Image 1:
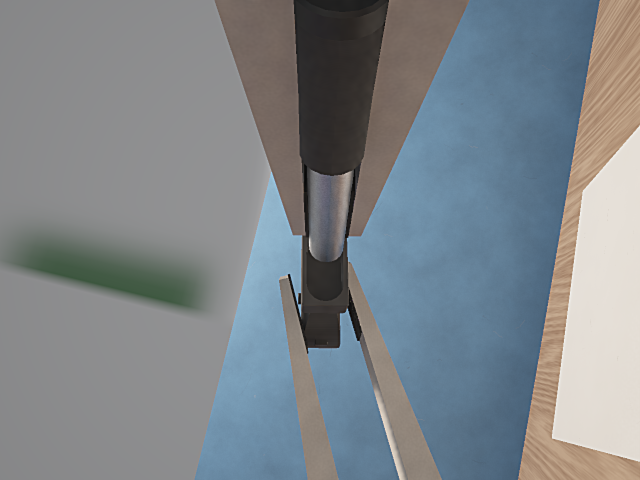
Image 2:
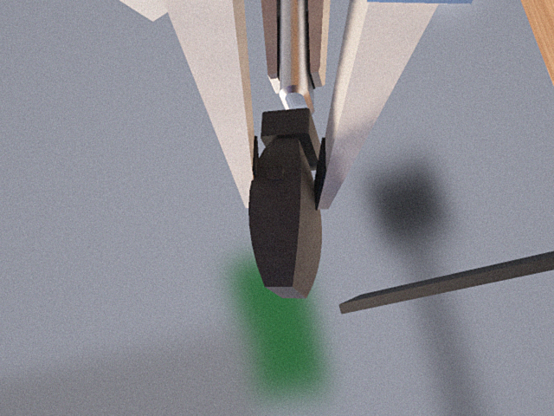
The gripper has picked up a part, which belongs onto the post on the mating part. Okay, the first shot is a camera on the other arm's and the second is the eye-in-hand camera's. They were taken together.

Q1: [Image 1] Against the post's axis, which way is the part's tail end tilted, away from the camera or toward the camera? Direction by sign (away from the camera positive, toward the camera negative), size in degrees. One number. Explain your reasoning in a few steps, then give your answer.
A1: Leading end at (325, 266)
50 mm back along its center line: (318, 303)
If it were straight, that would be at (323, 303)
The difference has a component of 0.3 px toward the camera
At about 2.07 px/mm, that's 0.3 / 2.07 = 0.1 mm
Its tail end leans asin(0.1 / 50) = 0° that way
So: 0
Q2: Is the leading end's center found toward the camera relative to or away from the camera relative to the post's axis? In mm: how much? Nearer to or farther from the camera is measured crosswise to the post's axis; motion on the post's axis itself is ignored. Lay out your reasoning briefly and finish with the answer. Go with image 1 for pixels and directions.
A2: Image 1: leading end at (325, 266), post at (326, 231)
Image 2: leading end at (293, 130), post at (297, 107)
Let g be the gap along the axis, d the offset away from image 1's camera, and s the offset to the right in image 1
s ≈ 0.2 mm
In image 1 it looks 13.2 mm out along the axis: 0.41 g - 0.91 d = 13.2
In image 2 it looks 8.7 mm out along the axis: 0.83 g + 0.53 d - 0.14 s = 8.7
Solving: g = 15.4 mm, d = -7.6 mm
So: Toward, 7.6 mm
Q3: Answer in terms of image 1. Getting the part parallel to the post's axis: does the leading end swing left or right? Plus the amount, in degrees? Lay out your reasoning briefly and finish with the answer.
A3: Leading end at (325, 266)
50 mm back along its center line: (318, 303)
If it were straight, that would be at (323, 303)
The difference has a component of 4.9 px left
At about 2.14 px/mm, that's 4.9 / 2.14 = 2.3 mm
Its tail end leans asin(2.3 / 50) = 3° that way, so its leading end points right
So: Left, 3 degrees
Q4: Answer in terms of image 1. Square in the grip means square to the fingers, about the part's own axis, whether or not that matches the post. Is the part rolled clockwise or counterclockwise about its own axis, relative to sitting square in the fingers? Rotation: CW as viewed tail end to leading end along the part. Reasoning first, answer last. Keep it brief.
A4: Across its leading end, its midline runs from (301, 266) to (348, 266)
Square in the fingers, that would run from (302, 271) to (347, 261)
So it's rolled about 14° counterclockwise
So: Counterclockwise
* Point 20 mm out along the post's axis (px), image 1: (325, 252)
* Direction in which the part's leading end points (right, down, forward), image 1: [0.06, -0.38, -0.92]
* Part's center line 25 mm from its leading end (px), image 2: (291, 191)
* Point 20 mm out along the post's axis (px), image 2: (298, 150)
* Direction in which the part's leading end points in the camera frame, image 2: [0.05, -0.95, 0.32]
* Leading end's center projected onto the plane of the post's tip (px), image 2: (293, 96)
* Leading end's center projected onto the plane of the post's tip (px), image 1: (325, 251)
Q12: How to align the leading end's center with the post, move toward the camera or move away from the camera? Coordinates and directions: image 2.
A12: Away
